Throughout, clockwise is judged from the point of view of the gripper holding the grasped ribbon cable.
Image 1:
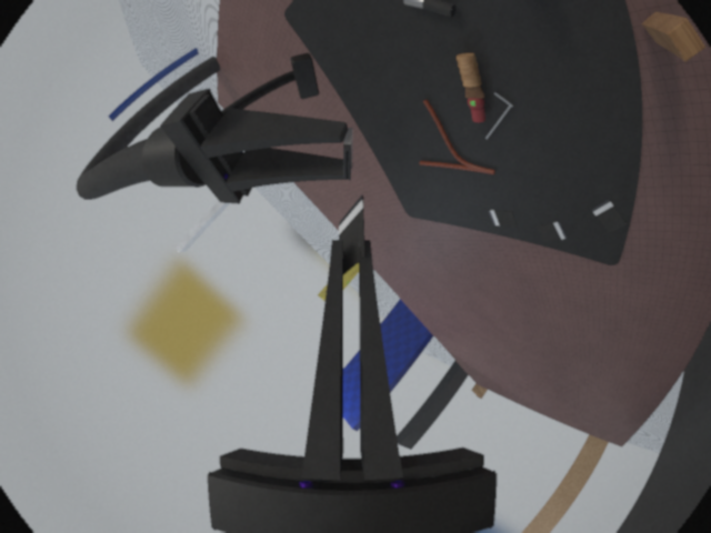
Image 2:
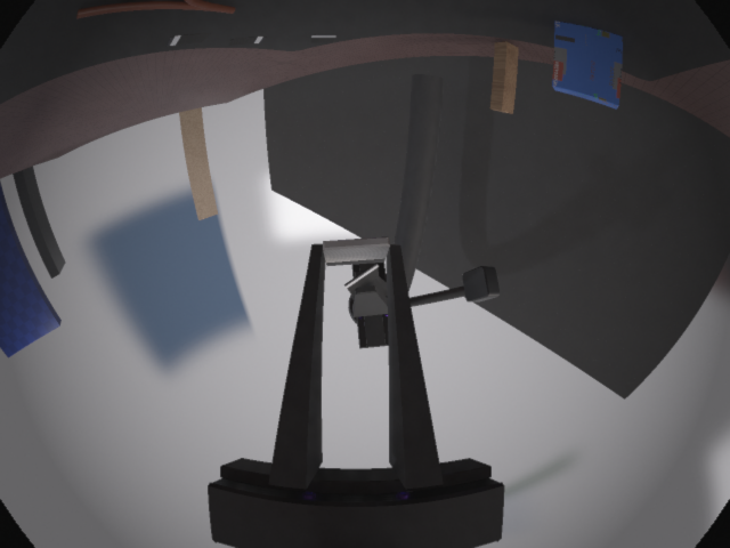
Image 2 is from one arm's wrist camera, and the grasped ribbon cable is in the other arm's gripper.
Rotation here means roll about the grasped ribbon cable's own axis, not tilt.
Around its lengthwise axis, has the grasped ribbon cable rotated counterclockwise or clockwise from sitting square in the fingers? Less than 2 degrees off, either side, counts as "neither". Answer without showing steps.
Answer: clockwise
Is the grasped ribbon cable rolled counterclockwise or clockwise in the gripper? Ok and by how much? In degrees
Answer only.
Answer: 29 degrees clockwise
